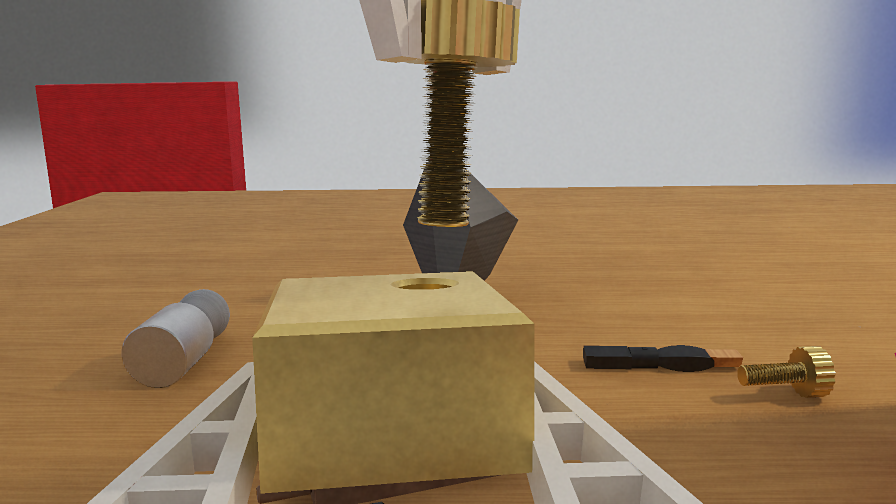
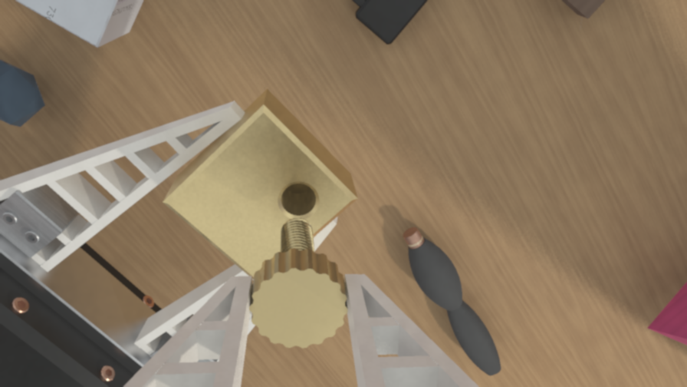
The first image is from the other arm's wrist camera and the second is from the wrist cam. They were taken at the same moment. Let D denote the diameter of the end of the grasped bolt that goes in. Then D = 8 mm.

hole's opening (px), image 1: (424, 283)
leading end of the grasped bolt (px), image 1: (443, 223)
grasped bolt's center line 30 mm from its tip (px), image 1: (452, 16)
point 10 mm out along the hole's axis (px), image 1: (423, 219)
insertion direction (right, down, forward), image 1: [0.02, 0.99, 0.13]
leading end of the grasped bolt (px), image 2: (296, 231)
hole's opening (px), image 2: (298, 201)
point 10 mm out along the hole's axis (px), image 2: (298, 216)
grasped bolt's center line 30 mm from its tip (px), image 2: (298, 306)
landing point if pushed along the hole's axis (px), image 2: (296, 215)
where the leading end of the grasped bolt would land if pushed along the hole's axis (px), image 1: (444, 286)
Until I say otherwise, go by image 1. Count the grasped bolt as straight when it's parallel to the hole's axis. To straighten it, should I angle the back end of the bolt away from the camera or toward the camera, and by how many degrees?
Away from the camera, 2 degrees
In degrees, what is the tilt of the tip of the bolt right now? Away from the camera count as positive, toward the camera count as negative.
+2°
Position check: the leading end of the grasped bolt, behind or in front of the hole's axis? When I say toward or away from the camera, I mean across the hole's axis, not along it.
in front
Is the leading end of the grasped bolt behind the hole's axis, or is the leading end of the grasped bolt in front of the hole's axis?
in front
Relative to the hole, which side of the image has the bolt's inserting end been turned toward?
Left
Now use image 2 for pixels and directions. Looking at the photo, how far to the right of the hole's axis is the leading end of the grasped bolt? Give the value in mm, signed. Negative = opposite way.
-1
